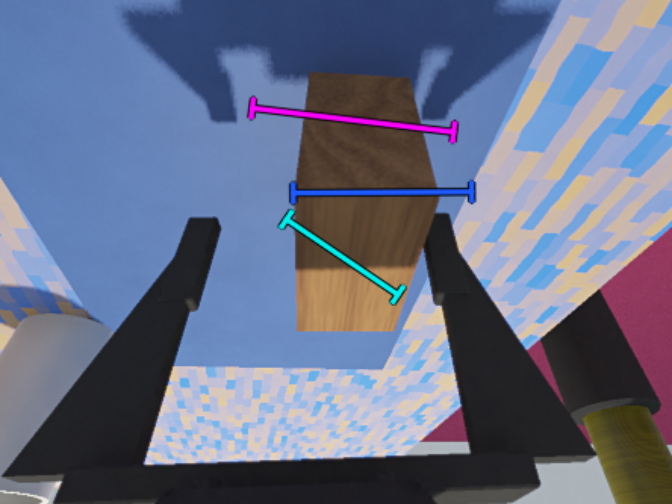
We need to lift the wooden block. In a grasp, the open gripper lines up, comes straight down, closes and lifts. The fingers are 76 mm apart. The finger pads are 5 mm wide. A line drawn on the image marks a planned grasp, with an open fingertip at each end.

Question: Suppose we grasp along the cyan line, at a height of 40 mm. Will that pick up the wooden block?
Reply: No
